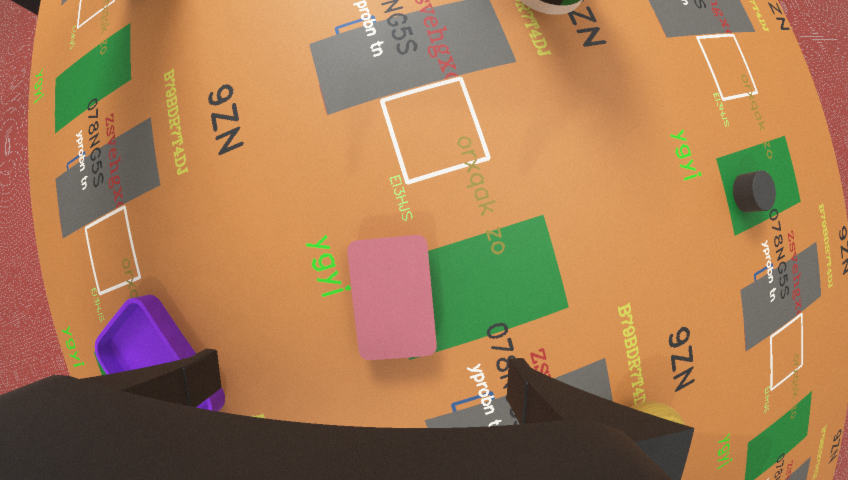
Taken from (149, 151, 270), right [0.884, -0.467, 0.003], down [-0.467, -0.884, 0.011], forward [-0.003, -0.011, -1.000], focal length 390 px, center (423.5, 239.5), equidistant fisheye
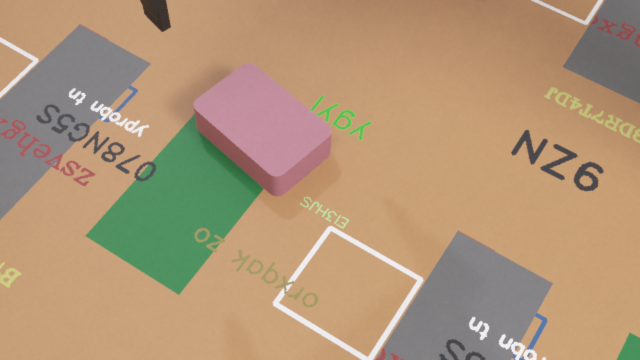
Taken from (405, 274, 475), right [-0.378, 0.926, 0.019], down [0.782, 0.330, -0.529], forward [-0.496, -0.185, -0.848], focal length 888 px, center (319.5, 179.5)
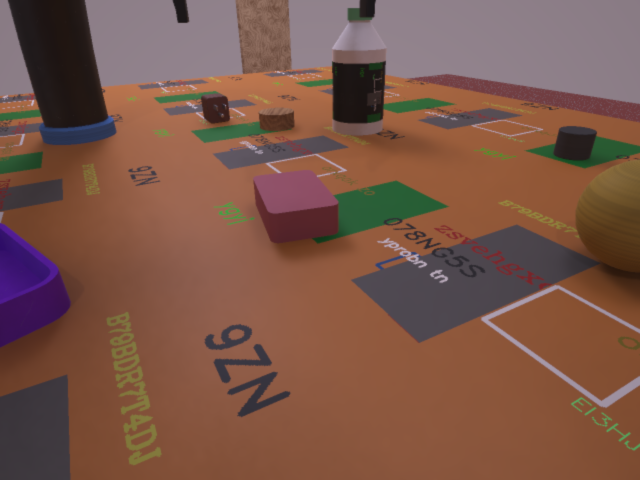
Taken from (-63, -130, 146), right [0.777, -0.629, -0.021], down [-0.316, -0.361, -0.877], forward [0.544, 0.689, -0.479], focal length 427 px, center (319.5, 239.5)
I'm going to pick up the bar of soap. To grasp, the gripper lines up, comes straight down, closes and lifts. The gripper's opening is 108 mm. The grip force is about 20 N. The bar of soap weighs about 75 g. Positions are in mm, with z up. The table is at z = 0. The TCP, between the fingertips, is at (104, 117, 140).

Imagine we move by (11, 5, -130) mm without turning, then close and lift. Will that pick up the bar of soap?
Yes.

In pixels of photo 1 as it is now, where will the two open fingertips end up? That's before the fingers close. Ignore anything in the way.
(319, 296) and (477, 297)

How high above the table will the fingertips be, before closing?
10 mm
